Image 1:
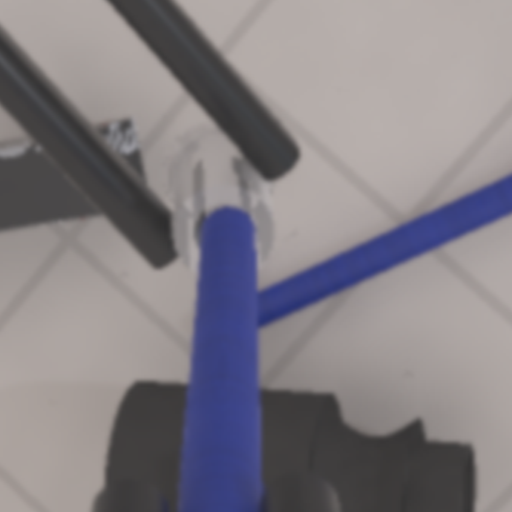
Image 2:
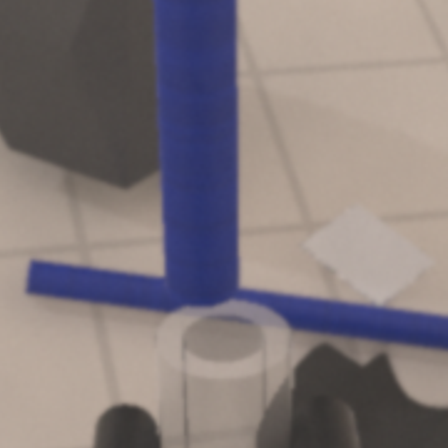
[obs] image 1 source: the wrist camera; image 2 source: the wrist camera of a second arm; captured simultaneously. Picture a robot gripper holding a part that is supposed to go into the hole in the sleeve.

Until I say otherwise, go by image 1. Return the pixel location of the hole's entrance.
[224, 233]
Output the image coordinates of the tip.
[228, 232]
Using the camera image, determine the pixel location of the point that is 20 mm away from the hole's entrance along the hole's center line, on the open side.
[228, 282]
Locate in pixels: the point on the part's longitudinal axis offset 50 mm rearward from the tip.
[224, 359]
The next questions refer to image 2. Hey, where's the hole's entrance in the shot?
[223, 337]
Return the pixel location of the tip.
[202, 285]
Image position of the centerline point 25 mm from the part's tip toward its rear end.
[197, 71]
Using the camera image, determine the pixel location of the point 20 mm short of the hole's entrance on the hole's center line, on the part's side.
[220, 173]
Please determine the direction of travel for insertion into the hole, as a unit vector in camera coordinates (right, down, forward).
[0.03, 0.89, 0.46]
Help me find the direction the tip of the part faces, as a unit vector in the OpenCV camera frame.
[0.03, 0.86, 0.51]
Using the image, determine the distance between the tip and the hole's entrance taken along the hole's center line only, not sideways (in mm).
8.0 mm
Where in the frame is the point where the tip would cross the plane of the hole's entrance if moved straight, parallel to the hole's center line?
[203, 348]
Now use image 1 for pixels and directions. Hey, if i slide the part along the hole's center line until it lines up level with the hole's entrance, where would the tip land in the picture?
[227, 214]
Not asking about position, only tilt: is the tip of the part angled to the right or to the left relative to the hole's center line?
Right
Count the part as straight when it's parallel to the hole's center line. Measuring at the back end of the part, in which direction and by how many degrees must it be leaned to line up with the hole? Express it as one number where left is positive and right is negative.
-2°
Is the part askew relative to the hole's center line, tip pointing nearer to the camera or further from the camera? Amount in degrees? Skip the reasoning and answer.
Further, 3 degrees
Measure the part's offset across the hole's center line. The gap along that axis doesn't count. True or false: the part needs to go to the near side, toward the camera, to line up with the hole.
False
